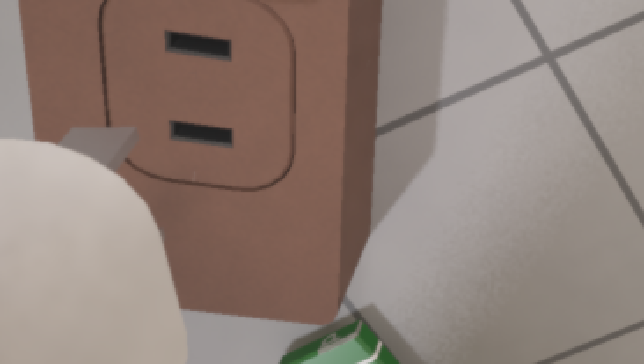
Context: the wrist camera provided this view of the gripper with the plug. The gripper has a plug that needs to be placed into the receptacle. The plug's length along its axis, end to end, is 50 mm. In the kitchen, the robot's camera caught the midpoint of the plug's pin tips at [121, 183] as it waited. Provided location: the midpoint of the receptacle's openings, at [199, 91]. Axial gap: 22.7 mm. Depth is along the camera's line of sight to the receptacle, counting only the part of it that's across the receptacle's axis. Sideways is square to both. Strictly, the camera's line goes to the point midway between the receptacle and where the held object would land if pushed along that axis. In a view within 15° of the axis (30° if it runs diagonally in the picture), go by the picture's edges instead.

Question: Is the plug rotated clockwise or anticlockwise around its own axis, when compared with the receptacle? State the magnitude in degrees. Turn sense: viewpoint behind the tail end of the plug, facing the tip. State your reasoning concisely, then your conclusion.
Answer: Across its tip, its midline runs from [90, 183] to [152, 182]
Matched to the receptacle, that would run from [89, 179] to [153, 186]
So it's rolled about 9° anticlockwise
Answer: Anticlockwise, 9 degrees

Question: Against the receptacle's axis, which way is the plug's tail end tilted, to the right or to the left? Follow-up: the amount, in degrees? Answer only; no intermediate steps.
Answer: Right, 2 degrees

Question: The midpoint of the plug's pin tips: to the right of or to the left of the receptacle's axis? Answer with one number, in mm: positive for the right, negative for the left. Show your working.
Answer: Tip at [121, 183], receptacle at [199, 91]
Gap along the axis ≈ 22.7 mm
Pushed straight in, it lands at [198, 91]
Its miss has a component of 0.9 px to the left
Scale that way ≈ 8.6 px/mm
Offset = 0.9 / 8.6 = 0.1 mm
Answer: -0.1
